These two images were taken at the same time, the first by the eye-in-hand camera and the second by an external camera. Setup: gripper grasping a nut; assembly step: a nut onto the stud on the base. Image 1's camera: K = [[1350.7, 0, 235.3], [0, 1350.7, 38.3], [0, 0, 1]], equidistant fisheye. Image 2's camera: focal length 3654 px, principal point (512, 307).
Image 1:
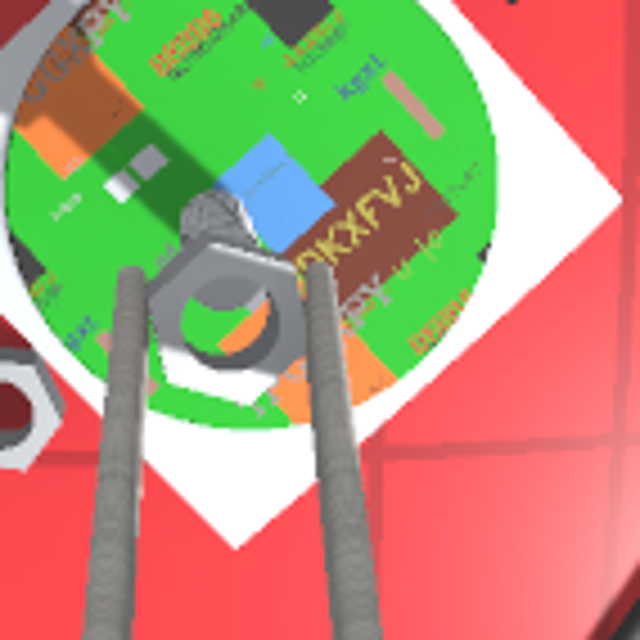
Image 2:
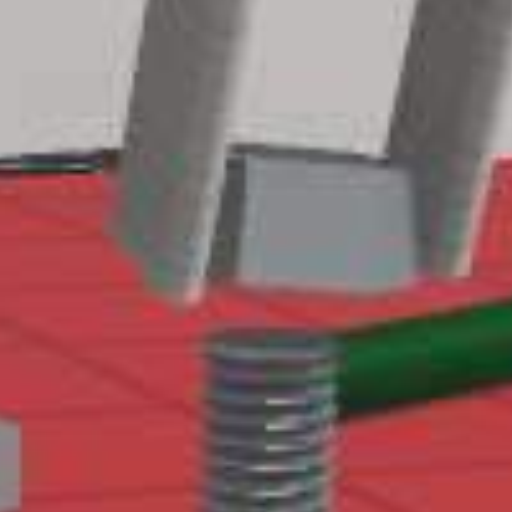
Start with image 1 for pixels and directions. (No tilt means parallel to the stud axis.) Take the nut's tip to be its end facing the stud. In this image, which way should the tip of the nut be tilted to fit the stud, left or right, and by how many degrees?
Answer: Right, 4.9 degrees
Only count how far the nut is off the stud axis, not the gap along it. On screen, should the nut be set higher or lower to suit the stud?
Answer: higher
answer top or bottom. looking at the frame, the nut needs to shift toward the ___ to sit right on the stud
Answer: top
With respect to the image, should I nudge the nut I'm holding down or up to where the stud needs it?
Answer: up
